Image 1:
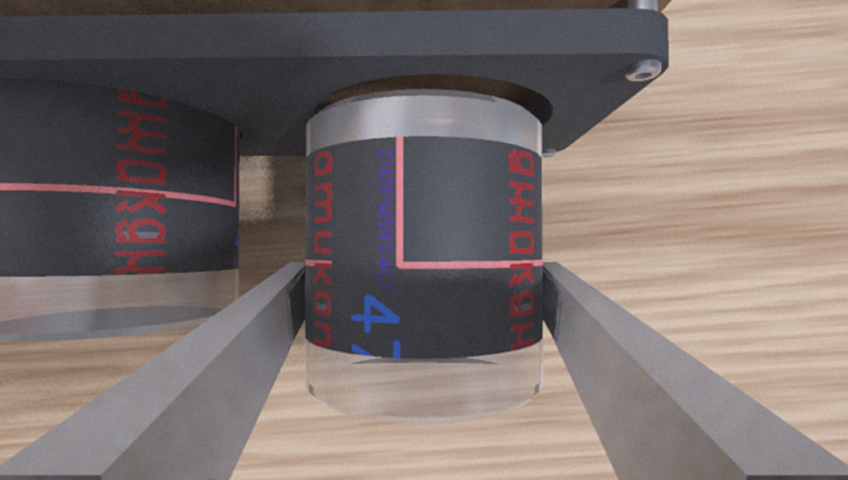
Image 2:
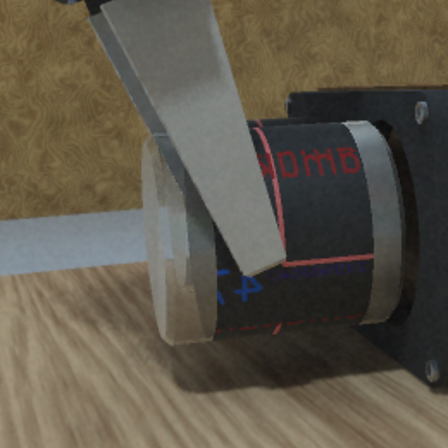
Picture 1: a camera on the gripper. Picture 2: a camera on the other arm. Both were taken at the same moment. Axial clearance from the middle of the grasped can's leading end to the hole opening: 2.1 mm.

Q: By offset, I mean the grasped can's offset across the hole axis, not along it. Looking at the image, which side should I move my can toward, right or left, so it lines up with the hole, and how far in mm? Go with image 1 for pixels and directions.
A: Right, 2.4 mm
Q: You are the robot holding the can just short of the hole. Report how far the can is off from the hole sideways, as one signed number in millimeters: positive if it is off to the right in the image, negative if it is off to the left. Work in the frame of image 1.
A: -2.4 mm
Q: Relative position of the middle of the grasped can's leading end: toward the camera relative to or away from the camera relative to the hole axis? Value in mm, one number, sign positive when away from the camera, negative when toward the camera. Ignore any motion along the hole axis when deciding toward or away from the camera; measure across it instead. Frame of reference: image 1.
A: -0.5
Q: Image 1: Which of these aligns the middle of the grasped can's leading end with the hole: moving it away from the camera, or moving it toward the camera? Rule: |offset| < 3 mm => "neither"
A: neither
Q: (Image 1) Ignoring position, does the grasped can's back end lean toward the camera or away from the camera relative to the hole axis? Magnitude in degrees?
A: 0°
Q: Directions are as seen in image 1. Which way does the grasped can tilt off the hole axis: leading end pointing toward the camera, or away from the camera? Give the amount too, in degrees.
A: 0°
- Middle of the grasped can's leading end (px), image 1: [424, 128]
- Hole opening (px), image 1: [433, 121]
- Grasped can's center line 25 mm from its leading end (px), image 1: [424, 223]
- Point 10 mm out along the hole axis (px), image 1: [433, 158]
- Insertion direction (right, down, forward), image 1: [0.00, -1.00, 0.02]
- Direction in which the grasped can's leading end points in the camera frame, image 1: [0.00, -1.00, 0.02]
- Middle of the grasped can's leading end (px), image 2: [376, 221]
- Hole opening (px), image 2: [386, 223]
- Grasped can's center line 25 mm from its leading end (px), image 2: [294, 228]
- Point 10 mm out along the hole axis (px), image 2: [353, 226]
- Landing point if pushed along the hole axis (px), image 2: [383, 221]
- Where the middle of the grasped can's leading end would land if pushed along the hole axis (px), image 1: [424, 120]
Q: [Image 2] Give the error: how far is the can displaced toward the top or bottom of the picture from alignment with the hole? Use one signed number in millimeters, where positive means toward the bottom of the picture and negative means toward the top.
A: -0.8 mm
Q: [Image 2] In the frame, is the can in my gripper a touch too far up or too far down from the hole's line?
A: up
